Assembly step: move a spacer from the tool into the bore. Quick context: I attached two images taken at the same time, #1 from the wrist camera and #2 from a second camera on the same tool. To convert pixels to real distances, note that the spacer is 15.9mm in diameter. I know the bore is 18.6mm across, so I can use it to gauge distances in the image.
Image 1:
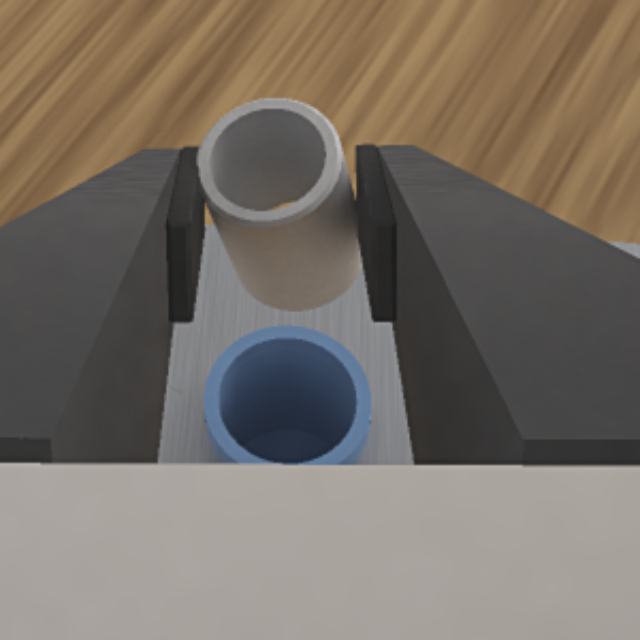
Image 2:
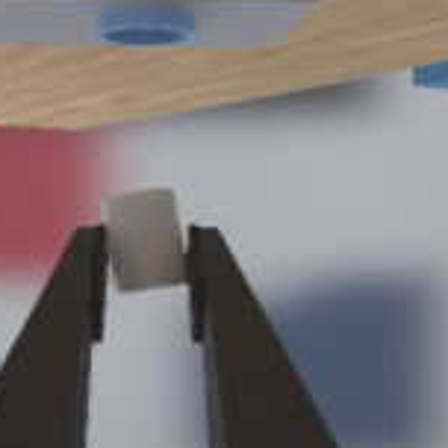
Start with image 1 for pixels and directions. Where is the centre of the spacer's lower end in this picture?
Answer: [298, 248]

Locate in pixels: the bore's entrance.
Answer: [287, 398]

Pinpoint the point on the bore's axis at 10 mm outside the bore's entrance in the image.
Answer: [286, 360]

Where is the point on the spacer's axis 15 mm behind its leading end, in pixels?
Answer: [276, 184]

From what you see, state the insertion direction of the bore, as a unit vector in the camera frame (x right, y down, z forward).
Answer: [0.06, 0.70, 0.71]

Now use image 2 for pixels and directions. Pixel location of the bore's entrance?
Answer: [145, 36]

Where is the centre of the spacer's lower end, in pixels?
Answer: [137, 195]

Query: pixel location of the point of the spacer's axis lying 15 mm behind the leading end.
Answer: [149, 263]

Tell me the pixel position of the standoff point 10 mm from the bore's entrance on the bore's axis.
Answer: [145, 81]

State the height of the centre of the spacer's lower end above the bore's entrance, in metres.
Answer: 0.035

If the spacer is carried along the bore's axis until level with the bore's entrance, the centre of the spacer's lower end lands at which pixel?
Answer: [138, 36]

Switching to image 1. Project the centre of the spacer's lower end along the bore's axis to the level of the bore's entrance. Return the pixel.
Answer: [299, 398]

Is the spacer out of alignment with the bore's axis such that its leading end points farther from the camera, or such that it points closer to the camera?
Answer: farther

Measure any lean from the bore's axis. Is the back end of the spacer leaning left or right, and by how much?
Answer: Left, 9°

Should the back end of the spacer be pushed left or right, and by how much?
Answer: Right, 9°

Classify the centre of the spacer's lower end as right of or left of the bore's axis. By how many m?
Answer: 0.002 m right
